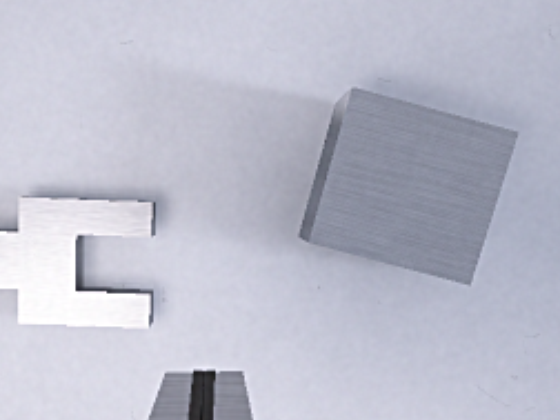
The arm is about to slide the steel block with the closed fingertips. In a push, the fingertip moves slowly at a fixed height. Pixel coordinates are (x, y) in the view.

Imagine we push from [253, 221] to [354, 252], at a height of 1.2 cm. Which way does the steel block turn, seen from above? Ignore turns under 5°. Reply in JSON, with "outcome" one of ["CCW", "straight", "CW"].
{"outcome": "CCW"}
